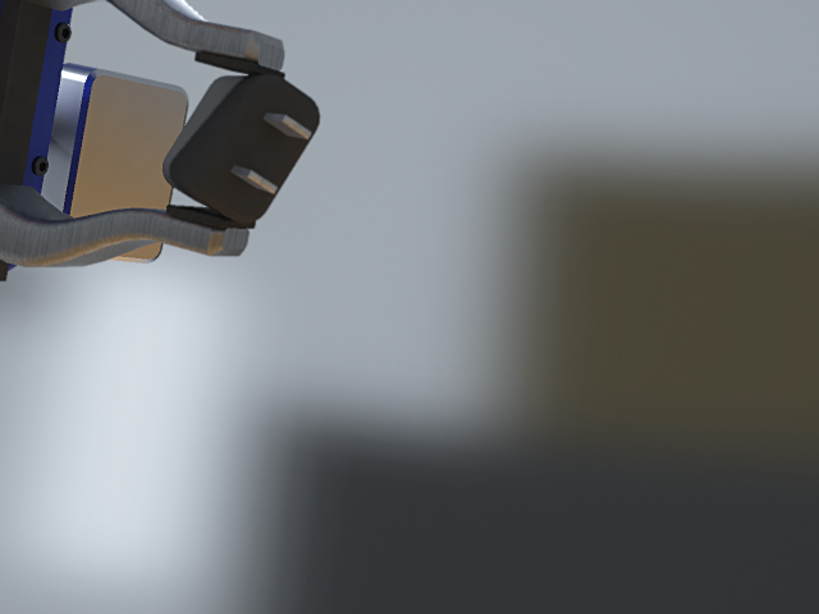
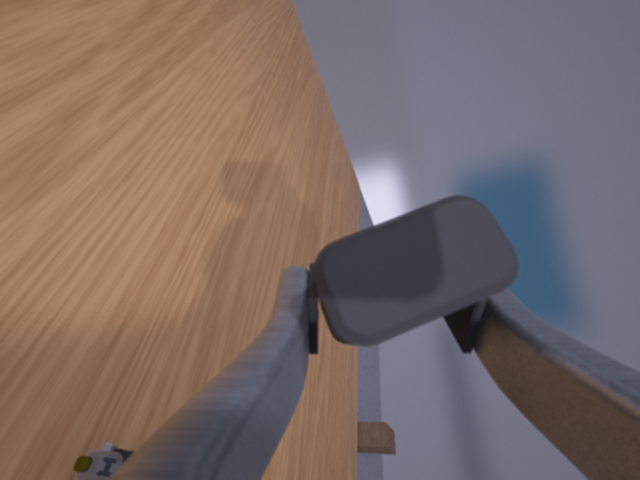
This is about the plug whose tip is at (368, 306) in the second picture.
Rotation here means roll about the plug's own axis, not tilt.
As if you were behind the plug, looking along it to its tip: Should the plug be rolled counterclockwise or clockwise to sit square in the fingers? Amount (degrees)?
clockwise, 21°
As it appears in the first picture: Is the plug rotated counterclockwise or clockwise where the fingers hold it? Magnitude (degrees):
clockwise, 21°
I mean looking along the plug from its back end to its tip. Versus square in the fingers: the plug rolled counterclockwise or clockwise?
counterclockwise
